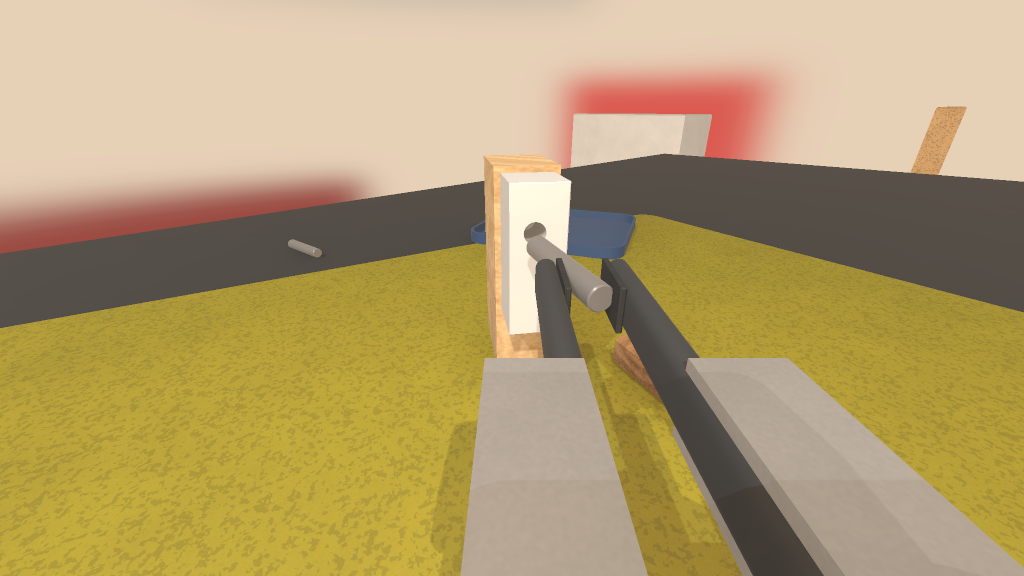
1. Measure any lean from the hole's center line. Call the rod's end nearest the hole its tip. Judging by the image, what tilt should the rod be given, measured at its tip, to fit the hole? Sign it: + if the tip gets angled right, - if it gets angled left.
10°
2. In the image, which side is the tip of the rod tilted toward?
Left
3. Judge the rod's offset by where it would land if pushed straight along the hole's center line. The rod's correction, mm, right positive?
1.4 mm
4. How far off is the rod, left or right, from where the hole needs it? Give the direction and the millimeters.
1.4 mm left
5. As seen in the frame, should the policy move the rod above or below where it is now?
Above
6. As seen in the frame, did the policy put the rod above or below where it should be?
Below
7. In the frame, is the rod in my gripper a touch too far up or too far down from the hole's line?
down
